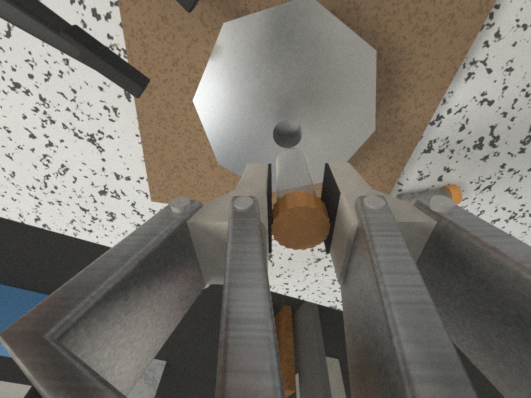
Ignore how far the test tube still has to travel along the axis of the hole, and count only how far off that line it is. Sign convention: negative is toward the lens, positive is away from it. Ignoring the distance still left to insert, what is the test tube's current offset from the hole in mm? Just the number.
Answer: 1
